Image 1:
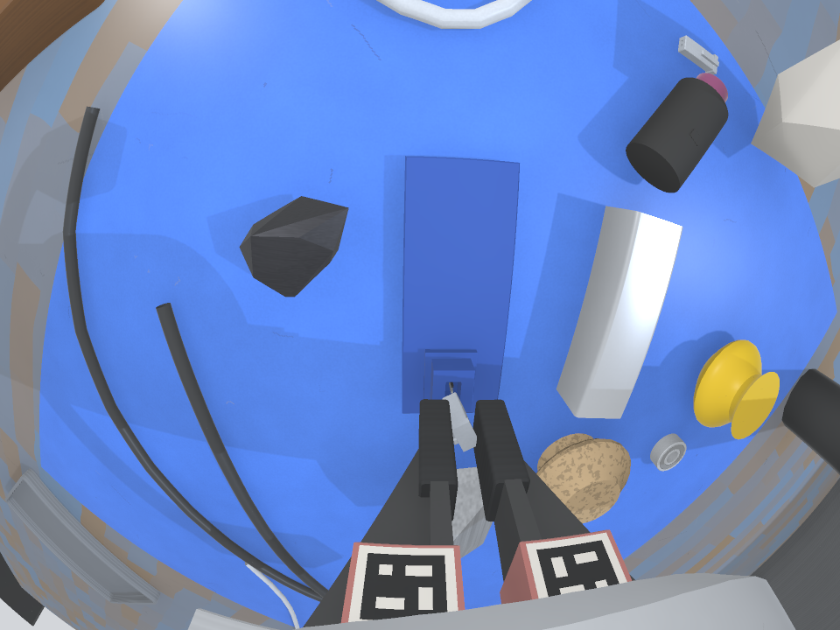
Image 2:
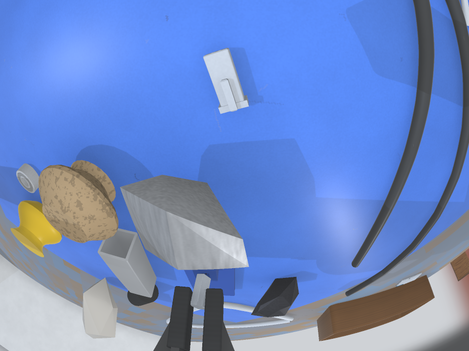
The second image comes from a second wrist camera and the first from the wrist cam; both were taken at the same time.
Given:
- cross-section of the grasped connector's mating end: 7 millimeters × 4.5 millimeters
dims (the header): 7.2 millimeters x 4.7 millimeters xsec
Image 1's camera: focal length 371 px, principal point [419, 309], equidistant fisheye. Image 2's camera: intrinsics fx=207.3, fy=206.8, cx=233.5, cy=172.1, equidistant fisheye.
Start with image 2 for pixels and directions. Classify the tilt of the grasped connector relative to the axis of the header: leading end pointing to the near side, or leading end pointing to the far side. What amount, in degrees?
Near side, 3°
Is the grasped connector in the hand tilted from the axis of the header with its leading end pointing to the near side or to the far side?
Near side
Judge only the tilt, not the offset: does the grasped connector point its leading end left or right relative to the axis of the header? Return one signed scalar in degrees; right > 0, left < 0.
+4
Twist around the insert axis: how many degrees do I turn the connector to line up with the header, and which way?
27°, clockwise
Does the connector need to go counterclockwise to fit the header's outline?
No
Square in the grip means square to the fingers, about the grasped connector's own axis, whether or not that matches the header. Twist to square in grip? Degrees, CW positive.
+27°
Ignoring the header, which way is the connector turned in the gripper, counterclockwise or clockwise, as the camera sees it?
It's turned counterclockwise in the gripper.
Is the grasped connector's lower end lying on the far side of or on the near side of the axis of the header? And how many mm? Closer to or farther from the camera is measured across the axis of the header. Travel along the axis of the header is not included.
Near side, 3 mm
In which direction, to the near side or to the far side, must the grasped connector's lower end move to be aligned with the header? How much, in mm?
Far side, 3 mm
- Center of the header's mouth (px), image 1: [452, 392]
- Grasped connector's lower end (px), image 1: [453, 403]
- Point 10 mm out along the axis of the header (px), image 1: [457, 410]
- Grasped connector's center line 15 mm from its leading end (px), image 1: [464, 431]
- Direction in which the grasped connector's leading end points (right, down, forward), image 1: [-0.12, -0.29, 0.95]
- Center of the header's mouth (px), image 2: [205, 275]
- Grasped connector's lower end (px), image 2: [204, 276]
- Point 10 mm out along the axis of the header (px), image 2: [203, 292]
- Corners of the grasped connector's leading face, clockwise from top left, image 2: [196, 273], [204, 273], [211, 278], [204, 278]
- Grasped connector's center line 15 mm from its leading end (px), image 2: [198, 302]
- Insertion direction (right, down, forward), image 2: [0.04, -0.62, 0.78]
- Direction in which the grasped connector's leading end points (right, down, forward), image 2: [0.12, -0.64, 0.76]
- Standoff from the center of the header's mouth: 1 mm
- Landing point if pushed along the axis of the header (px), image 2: [204, 273]
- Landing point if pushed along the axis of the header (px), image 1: [452, 400]
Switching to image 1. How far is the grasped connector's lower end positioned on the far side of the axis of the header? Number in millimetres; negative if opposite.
+3
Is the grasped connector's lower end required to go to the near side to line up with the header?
Yes
